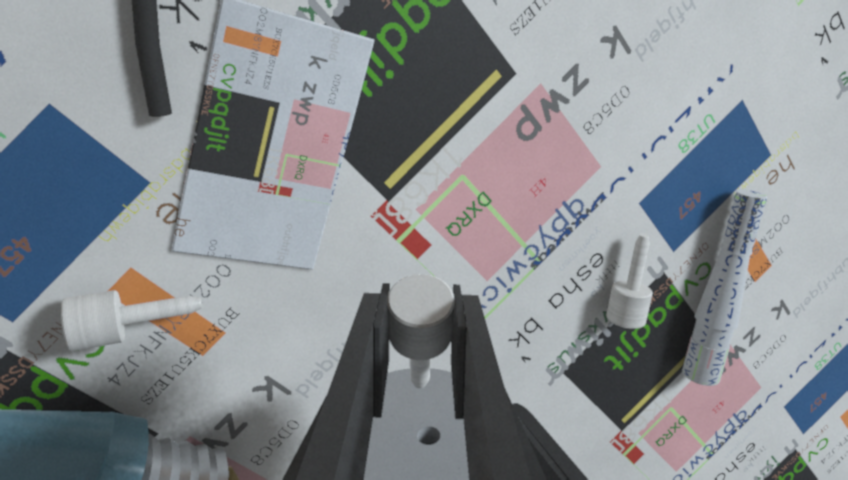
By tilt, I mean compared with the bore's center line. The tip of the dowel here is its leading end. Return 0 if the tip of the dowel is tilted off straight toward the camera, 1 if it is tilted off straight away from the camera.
1

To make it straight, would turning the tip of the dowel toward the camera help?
Yes

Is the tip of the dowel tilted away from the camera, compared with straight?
Yes

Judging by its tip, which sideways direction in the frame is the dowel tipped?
Left

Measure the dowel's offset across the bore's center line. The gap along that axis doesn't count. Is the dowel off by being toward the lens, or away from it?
Away from the lens, 7 mm.

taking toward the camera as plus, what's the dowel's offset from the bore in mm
-7 mm

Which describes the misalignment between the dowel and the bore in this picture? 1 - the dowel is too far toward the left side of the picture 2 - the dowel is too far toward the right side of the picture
1

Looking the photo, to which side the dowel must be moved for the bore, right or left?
Right

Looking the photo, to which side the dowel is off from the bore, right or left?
Left
